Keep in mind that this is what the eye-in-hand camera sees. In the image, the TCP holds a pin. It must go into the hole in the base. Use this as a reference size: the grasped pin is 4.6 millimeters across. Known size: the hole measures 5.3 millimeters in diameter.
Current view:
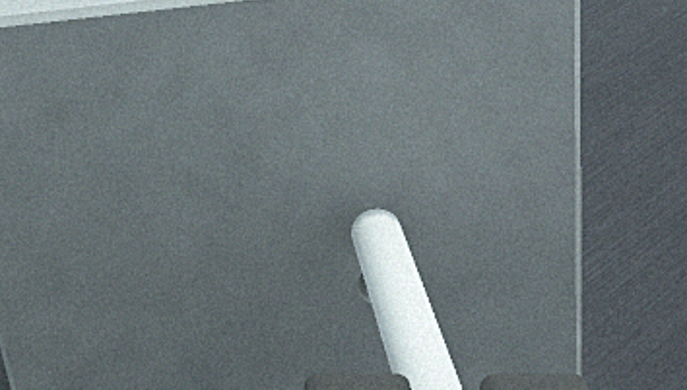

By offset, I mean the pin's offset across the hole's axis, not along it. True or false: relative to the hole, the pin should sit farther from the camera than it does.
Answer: True
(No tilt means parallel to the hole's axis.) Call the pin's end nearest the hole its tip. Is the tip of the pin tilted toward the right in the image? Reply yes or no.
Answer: no
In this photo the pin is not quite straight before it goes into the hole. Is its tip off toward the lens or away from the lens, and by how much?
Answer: Away from the lens, 8.9°
